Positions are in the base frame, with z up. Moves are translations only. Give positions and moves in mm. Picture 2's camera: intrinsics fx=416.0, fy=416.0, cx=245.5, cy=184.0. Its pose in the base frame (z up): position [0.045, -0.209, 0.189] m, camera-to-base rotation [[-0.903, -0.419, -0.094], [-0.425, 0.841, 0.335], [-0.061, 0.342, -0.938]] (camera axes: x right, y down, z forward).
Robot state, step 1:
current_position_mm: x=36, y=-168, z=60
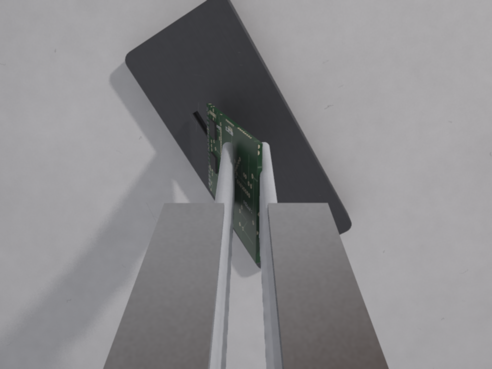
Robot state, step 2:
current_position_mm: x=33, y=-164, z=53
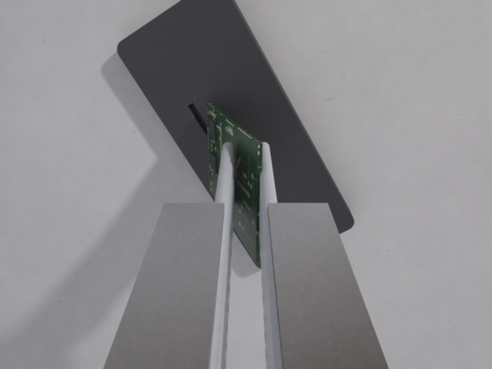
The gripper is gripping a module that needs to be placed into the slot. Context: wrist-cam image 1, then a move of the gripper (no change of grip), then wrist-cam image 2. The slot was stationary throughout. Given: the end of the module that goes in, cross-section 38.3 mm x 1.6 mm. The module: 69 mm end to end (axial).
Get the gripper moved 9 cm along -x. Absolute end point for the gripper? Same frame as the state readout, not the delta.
x=-57, y=-164, z=53
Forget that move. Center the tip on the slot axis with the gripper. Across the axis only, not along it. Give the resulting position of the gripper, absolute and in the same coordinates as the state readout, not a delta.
x=32, y=-166, z=53
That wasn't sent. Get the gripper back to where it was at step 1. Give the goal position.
x=36, y=-168, z=60
